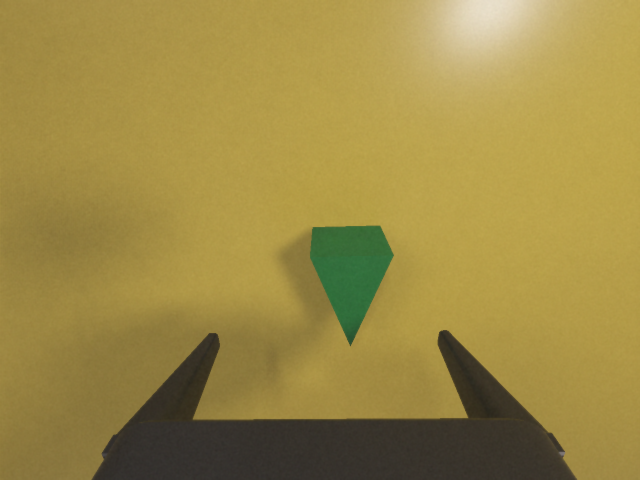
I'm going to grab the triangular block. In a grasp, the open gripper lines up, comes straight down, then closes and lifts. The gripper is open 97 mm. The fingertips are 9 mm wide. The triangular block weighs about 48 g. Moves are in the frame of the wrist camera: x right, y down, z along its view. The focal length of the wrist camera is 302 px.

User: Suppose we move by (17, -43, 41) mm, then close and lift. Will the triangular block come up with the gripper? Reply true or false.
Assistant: true
